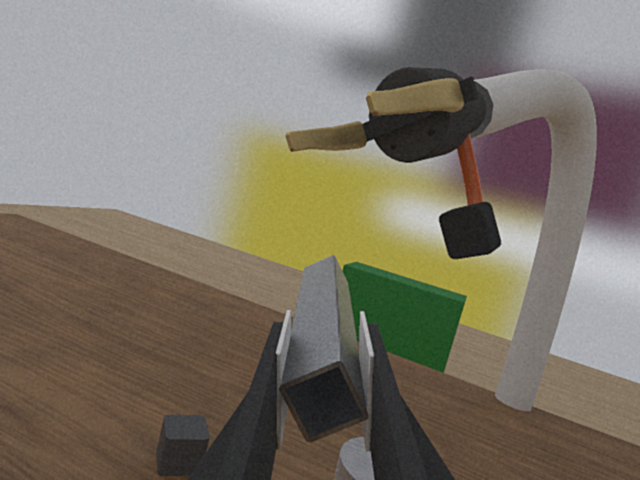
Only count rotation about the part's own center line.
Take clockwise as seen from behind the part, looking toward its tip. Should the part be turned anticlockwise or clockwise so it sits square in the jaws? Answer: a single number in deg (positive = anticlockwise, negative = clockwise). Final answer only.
-26

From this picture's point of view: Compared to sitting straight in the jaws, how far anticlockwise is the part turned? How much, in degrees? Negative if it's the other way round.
26

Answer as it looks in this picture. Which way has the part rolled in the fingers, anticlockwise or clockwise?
Anticlockwise
